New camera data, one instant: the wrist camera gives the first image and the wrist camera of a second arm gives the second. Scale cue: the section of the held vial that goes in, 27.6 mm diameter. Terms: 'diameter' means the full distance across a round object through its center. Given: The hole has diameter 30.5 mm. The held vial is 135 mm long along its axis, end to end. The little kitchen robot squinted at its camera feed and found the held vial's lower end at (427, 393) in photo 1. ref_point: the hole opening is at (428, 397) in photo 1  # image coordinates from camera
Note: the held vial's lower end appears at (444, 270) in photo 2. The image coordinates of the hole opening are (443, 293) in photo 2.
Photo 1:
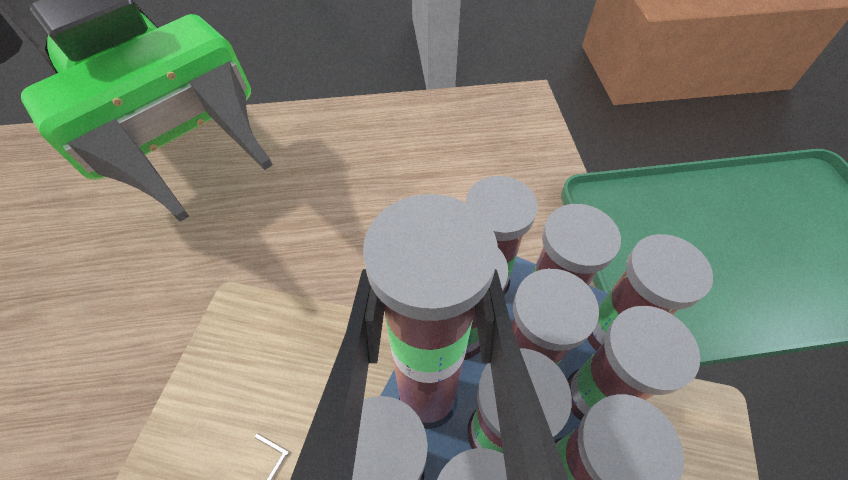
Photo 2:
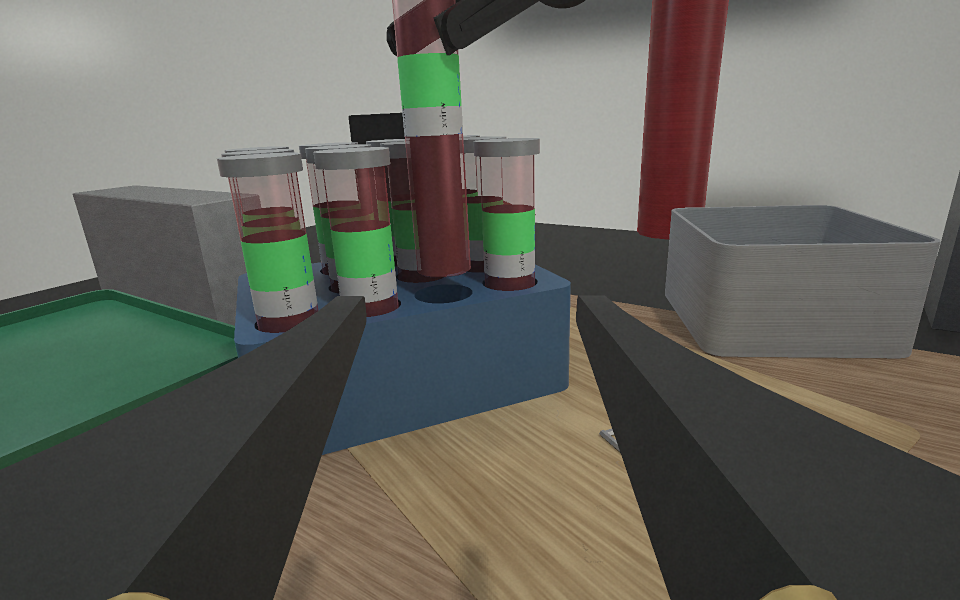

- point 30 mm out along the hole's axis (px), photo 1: (428, 380)
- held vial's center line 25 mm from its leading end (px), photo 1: (427, 378)
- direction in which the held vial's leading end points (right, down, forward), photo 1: [-0.01, 0.56, 0.83]
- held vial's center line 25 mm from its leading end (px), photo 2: (440, 222)
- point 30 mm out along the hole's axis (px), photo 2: (439, 237)
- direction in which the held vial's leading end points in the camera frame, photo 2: [0.05, 0.94, 0.34]
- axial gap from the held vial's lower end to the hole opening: 12.2 mm
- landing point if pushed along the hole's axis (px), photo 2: (445, 292)
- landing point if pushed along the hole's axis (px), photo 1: (427, 399)

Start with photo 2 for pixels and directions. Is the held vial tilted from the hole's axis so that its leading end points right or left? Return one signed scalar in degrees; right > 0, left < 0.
0

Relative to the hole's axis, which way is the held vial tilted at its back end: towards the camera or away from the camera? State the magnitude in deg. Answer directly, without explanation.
0 degrees

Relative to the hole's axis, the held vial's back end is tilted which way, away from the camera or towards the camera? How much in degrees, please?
0 degrees
